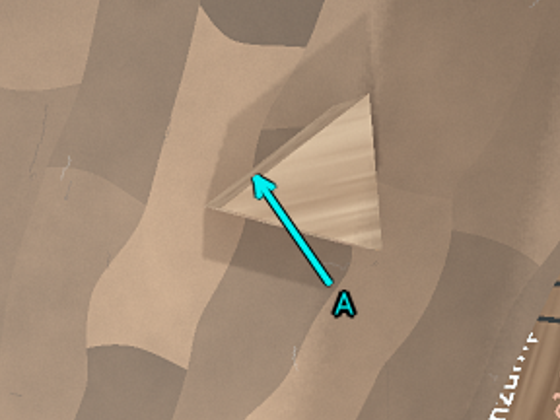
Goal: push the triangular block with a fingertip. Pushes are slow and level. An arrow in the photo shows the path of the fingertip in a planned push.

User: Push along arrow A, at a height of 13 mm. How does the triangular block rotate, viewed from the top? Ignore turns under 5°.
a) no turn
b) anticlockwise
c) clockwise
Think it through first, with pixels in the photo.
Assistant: The push goes from [328, 282] to [256, 178].
In the photo, it goes mostly up.
The center of mass is at [308, 186].
The push's line passes left of the center of mass.
Pushing up, left of the center of mass, turns it clockwise.
Answer: c
